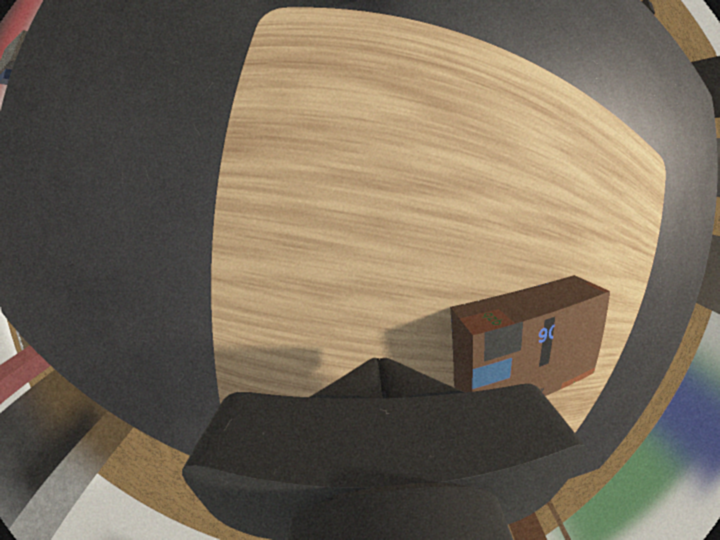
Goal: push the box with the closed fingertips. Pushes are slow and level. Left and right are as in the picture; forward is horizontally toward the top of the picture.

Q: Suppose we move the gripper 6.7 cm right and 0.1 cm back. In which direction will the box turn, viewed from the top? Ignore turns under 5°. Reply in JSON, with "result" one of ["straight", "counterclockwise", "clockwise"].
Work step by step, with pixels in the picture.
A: The push goes from (378, 366) to (497, 360).
In the picture, it goes mostly right.
The center of mass is at (532, 344). Projected to the push's height, it's at (543, 354).
The push's line passes through the center of mass.
Pushing right, through the center of mass, slides it with almost no turn.
Answer: {"result": "straight"}
